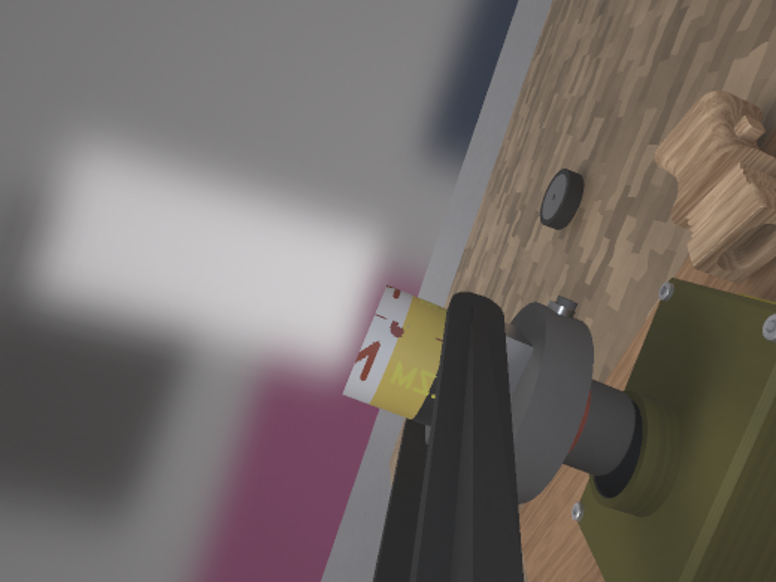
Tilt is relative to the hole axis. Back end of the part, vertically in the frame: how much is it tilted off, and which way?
4°, up
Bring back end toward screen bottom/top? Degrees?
Toward screen bottom, 4°
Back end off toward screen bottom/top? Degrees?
Toward screen top, 4°
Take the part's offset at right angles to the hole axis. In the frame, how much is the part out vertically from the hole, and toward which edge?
3.4 mm, toward the top edge
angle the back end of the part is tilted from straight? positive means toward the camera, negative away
+3°
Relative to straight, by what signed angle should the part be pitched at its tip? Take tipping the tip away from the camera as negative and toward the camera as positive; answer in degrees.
+3°
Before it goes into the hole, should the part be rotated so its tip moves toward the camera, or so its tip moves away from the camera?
It should be rotated so its tip moves toward the camera.
